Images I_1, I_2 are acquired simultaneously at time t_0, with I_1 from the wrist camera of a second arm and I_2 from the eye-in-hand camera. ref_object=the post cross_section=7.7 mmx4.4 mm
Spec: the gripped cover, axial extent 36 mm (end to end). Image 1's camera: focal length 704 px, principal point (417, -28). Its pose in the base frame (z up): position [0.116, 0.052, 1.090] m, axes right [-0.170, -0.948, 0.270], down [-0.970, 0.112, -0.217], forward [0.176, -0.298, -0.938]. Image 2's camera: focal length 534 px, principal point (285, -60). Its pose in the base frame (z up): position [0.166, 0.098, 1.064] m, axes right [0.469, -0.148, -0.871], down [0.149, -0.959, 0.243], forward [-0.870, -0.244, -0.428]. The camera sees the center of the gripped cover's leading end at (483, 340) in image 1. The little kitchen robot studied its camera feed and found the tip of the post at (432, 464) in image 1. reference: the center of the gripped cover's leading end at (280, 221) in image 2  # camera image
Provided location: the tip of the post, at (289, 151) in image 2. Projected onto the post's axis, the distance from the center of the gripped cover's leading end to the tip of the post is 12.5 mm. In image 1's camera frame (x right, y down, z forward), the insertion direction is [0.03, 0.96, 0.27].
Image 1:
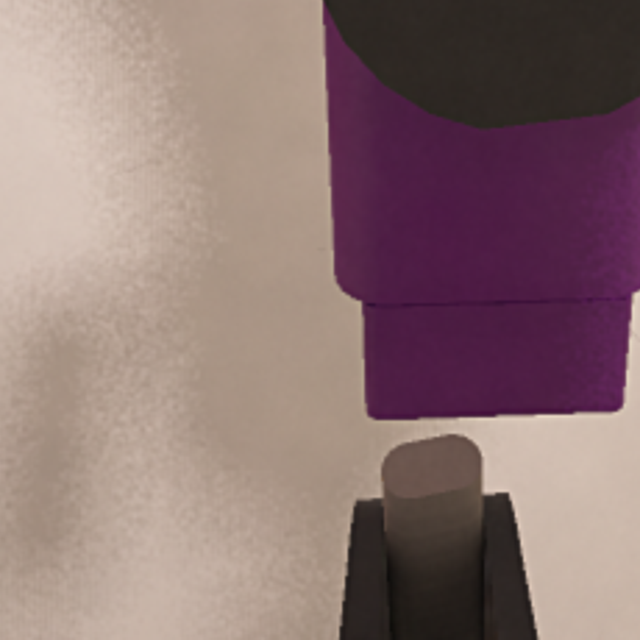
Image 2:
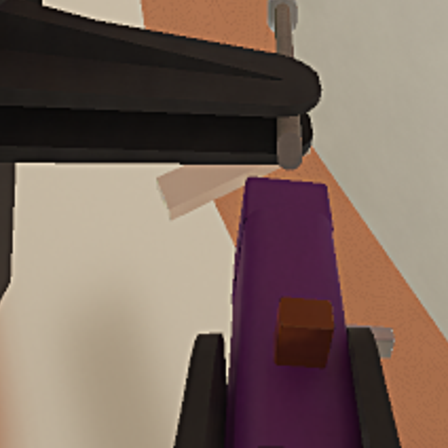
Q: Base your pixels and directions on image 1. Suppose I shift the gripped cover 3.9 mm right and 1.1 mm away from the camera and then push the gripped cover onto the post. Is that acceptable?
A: Not yet. That move goes the wrong way. Roll the gripped cover 9 degrees counterclockwise, as seen from its tail end. Move the gripped cover 3.9 mm left and 1.1 mm away from the camera. Then slide it straight on.

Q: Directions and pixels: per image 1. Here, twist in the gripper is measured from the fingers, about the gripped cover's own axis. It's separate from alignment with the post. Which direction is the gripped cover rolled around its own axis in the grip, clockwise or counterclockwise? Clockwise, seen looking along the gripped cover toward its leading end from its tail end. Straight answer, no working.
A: Clockwise
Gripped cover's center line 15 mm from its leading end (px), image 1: (488, 144)
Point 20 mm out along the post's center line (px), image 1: (425, 236)
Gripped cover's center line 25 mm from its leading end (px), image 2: (285, 394)
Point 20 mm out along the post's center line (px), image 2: (294, 239)
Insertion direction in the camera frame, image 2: [-0.03, -0.24, 0.97]
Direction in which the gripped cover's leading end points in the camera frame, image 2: [-0.03, -0.27, 0.96]
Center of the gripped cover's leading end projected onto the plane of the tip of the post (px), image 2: (279, 169)
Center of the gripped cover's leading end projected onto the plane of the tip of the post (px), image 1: (484, 479)

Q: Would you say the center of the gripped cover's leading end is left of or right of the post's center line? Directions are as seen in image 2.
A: Left

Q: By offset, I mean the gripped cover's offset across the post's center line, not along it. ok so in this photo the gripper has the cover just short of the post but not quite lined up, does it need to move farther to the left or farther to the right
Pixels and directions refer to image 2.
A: farther to the right
